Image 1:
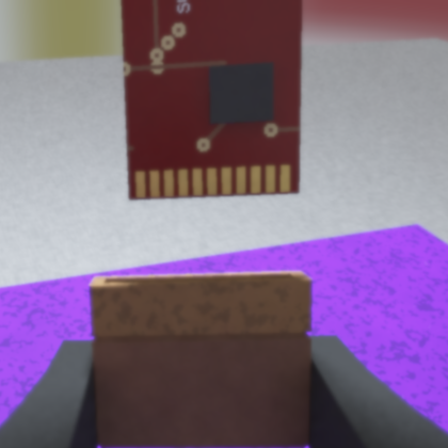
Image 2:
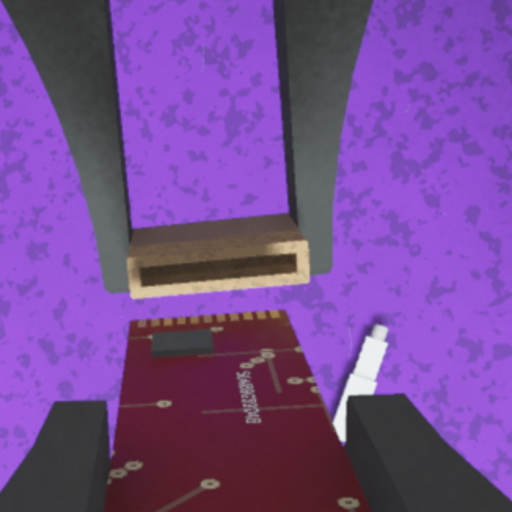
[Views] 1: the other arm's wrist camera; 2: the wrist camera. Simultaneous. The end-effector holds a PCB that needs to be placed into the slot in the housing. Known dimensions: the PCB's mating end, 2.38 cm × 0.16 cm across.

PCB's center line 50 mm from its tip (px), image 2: (227, 475)
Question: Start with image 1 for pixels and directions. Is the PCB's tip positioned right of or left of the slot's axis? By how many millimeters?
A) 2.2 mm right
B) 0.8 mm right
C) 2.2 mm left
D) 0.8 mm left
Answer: A
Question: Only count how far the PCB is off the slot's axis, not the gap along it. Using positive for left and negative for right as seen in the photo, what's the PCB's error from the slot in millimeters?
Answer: -2.2 mm
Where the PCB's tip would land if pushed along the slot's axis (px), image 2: (204, 298)
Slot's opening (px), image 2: (217, 270)
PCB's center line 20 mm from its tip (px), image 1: (210, 48)
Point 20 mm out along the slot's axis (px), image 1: (194, 128)
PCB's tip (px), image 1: (212, 197)
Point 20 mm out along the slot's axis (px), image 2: (225, 306)
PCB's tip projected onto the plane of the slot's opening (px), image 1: (213, 271)
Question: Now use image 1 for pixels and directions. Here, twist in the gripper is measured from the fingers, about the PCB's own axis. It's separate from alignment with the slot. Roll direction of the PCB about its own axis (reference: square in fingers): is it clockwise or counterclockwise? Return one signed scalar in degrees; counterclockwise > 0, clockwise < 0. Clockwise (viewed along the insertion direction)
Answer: 2.4
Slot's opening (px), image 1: (197, 278)
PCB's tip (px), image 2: (206, 319)
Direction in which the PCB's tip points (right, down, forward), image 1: [0.04, 0.98, 0.18]
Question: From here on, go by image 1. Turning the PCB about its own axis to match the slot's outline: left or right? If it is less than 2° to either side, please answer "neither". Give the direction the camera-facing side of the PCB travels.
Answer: neither
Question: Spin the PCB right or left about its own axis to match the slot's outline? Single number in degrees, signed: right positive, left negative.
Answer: 0.9
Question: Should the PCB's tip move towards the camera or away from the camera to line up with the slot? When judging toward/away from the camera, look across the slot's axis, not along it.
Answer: Towards
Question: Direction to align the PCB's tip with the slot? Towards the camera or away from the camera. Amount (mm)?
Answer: Towards, 4.9 mm
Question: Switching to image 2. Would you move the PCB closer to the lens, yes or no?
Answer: Yes
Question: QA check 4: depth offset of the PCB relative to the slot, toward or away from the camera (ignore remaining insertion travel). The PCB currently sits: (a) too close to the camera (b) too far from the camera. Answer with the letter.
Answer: b
